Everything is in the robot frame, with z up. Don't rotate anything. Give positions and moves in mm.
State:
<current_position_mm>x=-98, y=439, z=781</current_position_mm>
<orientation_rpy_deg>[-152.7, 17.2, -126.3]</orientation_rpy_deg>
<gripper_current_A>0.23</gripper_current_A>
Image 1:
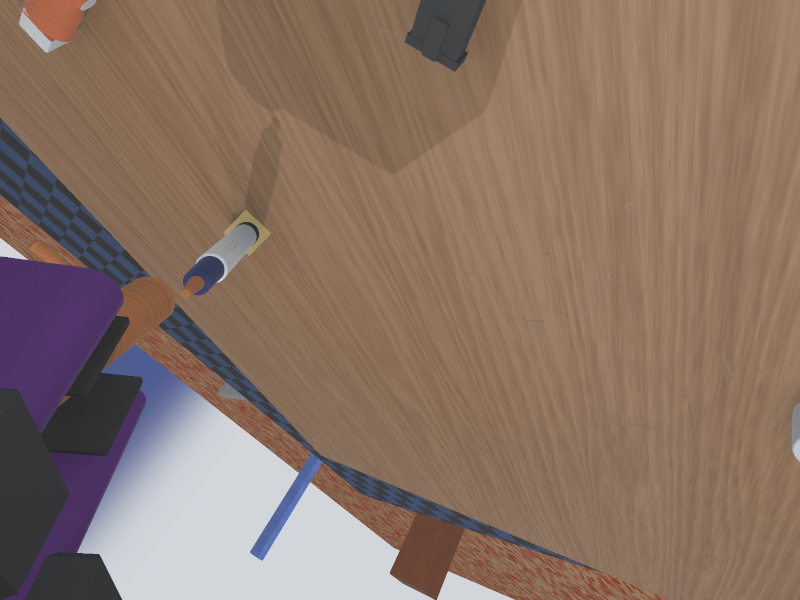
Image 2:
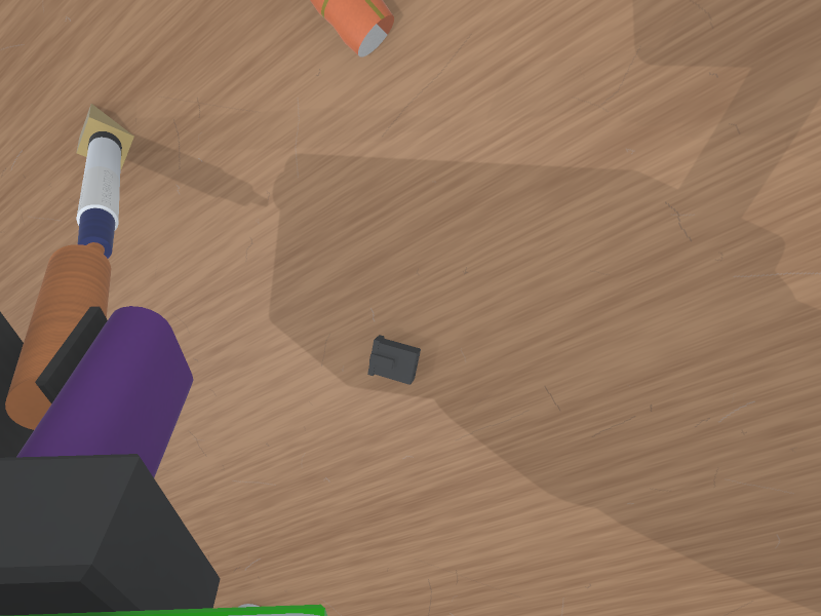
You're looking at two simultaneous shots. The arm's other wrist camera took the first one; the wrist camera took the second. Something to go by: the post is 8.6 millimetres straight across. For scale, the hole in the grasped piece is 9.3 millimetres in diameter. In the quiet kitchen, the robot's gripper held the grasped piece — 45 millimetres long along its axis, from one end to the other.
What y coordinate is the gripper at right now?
439 mm
